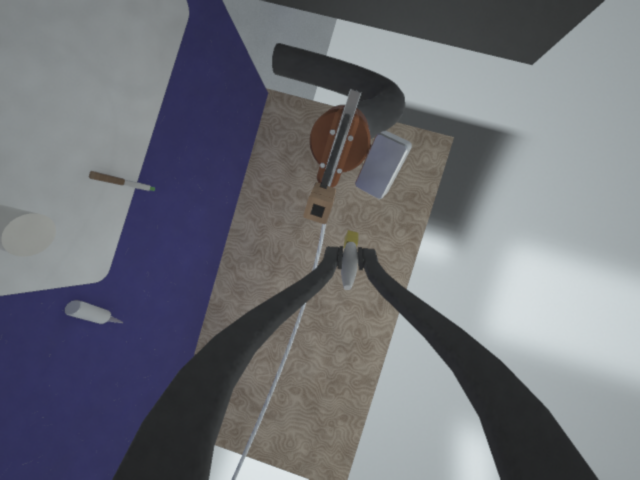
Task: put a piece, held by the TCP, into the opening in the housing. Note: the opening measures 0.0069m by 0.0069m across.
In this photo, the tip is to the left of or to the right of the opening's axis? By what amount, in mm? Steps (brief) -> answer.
Tip at [351, 234], opening at [317, 210]
Gap along the axis ≈ 1.8 mm
Pushed straight in, it lands at [351, 233]
Its miss has a component of 37.5 px right
Scale that way ≈ 1.81 px/mm
Offset = 37.5 / 1.81 = 20.7 mm
Answer: Right, 20.7 mm
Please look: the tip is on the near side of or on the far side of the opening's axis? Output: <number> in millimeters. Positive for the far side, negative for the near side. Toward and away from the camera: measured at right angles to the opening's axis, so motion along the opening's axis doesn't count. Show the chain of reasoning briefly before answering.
Tip at [351, 234], opening at [317, 210]
Gap along the axis ≈ 1.8 mm
Pushed straight in, it lands at [351, 233]
Its miss has a component of 16.0 px to the far side
Scale that way ≈ 1.61 px/mm
Offset = 16.0 / 1.61 = 9.9 mm
Answer: 9.9
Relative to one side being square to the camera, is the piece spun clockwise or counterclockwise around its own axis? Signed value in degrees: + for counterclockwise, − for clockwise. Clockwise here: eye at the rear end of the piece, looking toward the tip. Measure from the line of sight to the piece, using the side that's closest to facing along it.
-15
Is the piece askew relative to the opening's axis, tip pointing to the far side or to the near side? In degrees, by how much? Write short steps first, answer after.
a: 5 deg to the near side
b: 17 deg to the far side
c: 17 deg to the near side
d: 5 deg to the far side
Tip at [351, 234]
30 mm back along its center line: [348, 279]
If it were straight, that would be at [349, 266]
The difference has a component of 14.9 px to the far side
At about 1.7 px/mm, that's 14.9 / 1.7 = 8.8 mm
Its rear end leans asin(8.8 / 30) = 17° that way, so its tip points to the near side
Answer: c
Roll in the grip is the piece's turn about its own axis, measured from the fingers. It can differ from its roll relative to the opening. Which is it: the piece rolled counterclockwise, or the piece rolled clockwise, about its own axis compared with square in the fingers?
Clockwise
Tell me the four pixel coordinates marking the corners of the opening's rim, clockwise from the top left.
[313, 203], [325, 207], [321, 218], [309, 214]
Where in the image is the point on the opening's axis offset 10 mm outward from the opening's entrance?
[314, 218]
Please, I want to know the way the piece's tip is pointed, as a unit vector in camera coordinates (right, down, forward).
[0.14, -0.74, 0.66]
